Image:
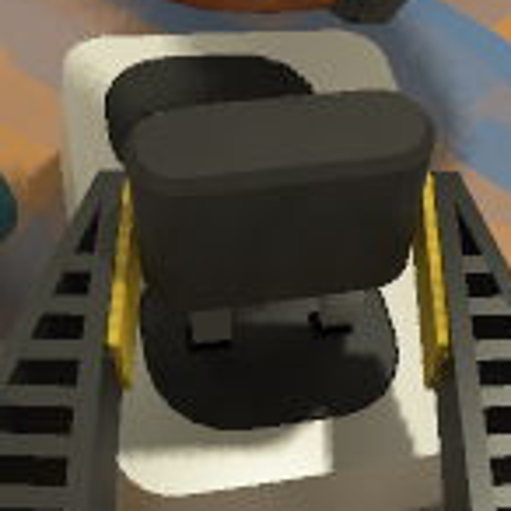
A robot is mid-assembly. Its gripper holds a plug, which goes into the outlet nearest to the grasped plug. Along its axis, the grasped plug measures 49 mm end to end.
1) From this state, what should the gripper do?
Tilt the plug's tail end 7.9 deg to the right and 2.5 deg away from the viewer, pivoting on its lower end. Turn it 3.5 deg anticlockwise, as seen from its tail end. Then guide it straight in.
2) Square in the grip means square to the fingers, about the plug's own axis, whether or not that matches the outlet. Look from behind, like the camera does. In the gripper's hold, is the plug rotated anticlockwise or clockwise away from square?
It's rotated anticlockwise by 9.5 degrees.
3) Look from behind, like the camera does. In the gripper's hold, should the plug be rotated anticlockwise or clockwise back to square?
It should be rotated clockwise by 9.5 degrees.
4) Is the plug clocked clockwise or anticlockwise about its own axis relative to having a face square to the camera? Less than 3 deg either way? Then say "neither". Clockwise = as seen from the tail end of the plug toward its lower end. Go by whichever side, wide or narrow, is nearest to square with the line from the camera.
Anticlockwise
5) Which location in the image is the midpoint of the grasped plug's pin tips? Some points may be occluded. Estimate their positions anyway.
(274, 324)
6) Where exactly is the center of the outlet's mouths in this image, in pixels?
(270, 330)
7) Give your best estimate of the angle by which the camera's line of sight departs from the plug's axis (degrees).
30.4 deg
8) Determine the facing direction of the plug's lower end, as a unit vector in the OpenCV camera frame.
[-0.09, 0.62, 0.78]
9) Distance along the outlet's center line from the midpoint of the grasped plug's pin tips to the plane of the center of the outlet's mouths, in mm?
2.1 mm
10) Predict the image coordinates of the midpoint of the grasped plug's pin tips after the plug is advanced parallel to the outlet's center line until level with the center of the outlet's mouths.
(272, 330)
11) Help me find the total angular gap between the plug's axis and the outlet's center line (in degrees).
8.3 deg
